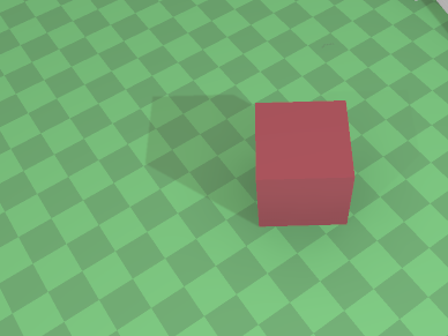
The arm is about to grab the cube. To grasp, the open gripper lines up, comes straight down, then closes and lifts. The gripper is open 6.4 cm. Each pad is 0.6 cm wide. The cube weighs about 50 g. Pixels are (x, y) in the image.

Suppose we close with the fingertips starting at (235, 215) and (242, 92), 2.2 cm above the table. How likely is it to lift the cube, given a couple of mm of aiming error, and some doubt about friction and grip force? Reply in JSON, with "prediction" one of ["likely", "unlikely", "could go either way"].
{"prediction": "unlikely"}
